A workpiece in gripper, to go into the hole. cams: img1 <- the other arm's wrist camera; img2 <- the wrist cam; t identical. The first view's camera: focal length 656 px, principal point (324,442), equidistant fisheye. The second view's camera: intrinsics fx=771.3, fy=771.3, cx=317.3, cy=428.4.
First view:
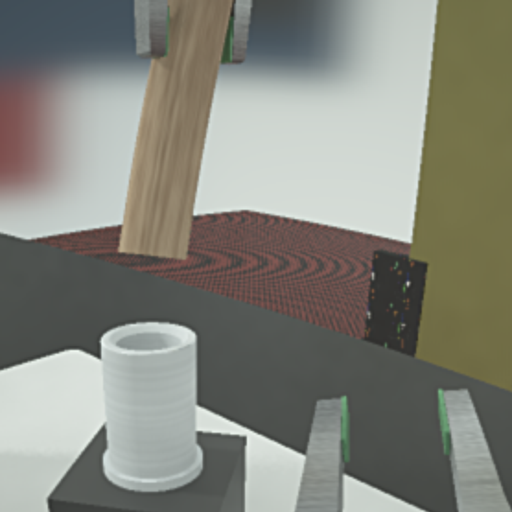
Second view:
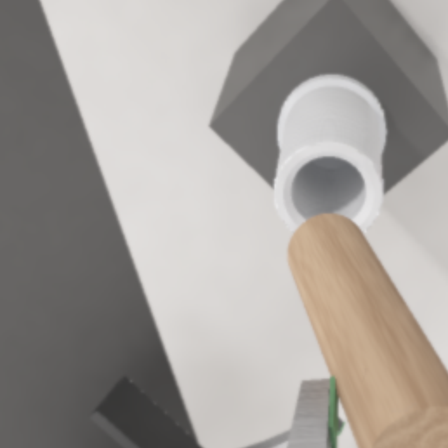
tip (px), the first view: (152,255)
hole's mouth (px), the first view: (148,336)
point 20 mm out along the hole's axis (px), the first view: (147,272)
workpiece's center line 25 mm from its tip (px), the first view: (165,171)
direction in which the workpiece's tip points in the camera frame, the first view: [-0.16, 0.96, 0.24]
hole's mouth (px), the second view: (328,196)
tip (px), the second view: (326,252)
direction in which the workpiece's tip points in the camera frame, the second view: [-0.18, -0.58, 0.80]
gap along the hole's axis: 26 mm
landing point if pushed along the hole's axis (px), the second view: (329,204)
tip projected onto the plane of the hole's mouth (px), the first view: (152,338)
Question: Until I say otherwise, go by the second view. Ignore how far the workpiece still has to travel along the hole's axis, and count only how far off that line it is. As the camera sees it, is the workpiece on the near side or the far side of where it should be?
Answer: the far side
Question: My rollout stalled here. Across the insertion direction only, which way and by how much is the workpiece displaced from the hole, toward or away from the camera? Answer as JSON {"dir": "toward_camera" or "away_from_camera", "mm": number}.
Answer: {"dir": "away_from_camera", "mm": 2}
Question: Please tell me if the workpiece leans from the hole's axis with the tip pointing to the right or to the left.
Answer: left
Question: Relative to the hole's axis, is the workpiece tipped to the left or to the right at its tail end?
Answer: right
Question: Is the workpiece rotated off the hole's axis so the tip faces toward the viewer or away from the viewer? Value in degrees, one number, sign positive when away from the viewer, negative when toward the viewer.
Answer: +7
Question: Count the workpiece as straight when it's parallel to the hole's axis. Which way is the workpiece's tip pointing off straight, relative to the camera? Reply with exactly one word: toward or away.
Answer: away
